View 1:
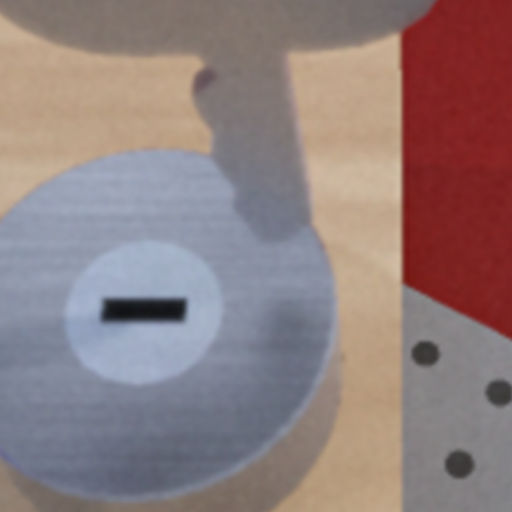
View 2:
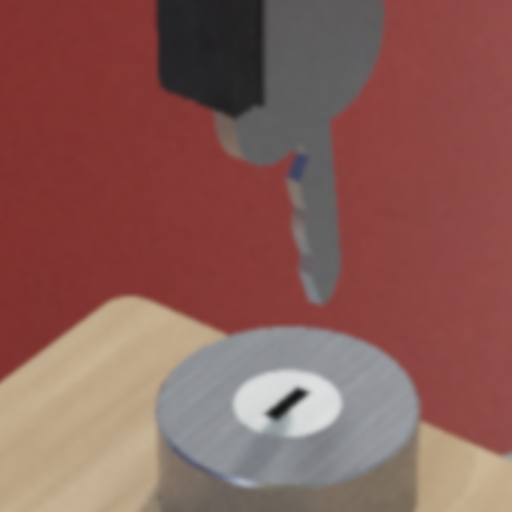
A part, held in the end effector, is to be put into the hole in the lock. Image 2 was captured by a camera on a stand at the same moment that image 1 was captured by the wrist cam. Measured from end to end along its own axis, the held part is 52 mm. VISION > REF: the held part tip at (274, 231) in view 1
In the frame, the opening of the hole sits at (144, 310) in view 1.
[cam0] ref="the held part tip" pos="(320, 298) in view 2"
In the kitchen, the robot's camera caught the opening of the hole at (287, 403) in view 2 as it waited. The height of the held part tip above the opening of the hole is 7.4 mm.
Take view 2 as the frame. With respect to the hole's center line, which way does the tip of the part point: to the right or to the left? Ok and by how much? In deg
Right, 4 degrees
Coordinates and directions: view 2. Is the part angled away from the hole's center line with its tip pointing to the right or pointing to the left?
Right
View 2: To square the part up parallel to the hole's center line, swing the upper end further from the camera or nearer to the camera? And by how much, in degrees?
Further, 1 degree
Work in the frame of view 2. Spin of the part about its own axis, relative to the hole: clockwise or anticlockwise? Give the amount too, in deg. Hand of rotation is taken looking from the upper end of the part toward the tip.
0 degrees
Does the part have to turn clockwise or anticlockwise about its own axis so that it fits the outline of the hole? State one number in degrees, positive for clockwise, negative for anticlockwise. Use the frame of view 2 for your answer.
0
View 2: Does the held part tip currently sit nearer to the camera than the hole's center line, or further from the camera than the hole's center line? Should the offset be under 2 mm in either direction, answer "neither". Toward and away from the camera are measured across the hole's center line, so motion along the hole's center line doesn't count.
Further
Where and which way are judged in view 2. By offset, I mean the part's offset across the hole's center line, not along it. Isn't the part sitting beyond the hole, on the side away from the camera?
Yes
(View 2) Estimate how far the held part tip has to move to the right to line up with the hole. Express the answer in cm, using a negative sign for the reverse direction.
-0.40
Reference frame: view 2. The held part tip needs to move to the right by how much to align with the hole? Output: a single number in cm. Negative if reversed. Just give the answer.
-0.40
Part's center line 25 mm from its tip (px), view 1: (227, 27)
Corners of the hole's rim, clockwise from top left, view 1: (102, 298), (187, 298), (185, 323), (99, 323)
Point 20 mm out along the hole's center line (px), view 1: (100, 185)
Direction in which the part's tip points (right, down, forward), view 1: [0.05, 0.55, 0.83]
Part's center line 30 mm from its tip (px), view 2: (302, 84)
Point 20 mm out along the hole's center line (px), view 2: (285, 263)
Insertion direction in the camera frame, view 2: [0.01, 0.78, 0.62]
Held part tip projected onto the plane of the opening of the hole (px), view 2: (320, 349)
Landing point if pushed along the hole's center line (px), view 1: (281, 274)
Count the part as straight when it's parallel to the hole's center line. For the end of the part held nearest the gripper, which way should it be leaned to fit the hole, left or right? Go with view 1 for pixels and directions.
right
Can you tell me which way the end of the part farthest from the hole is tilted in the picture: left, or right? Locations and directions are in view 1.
Left
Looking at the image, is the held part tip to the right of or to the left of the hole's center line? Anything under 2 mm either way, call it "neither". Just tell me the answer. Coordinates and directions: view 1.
Right
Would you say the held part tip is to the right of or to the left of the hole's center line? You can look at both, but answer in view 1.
Right
